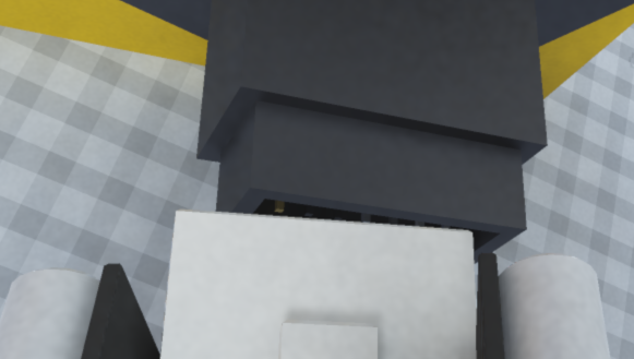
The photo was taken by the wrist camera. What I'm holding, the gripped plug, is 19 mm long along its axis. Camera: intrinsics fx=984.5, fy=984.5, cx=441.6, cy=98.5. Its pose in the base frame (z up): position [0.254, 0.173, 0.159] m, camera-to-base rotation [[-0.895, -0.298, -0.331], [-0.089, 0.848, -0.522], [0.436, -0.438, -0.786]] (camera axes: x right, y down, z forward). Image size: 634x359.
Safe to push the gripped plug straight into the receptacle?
Not yet. Twist the gripped plug 10° clockwise, as seen from its rear end. Move the gripped plug 4.5 mm right and 12.9 mm away from the camera. Then guide it straight in.

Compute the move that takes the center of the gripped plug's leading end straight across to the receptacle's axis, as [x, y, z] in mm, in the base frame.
[-8.7, -1.2, -10.5]

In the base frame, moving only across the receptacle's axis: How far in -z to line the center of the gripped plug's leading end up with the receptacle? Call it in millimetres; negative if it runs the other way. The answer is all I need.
10.5

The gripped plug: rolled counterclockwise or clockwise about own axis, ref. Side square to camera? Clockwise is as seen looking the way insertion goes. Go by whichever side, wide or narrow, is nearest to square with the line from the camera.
Clockwise

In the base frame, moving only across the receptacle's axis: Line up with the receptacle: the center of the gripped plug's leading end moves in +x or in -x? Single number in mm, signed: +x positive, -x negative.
-8.7

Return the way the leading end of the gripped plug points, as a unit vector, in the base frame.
[0.13, -0.99, 0.00]
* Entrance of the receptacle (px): (371, 232)
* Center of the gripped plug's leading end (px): (321, 236)
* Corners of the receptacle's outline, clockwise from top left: (264, 198), (500, 233), (461, 260), (238, 231)
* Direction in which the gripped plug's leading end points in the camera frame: [-0.03, -0.88, 0.47]
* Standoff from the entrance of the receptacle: 5.3 mm
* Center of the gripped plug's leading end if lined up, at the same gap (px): (371, 284)
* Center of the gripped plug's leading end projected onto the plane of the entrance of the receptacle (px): (322, 178)
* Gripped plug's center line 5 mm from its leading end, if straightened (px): (319, 294)
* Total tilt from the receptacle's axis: 0°
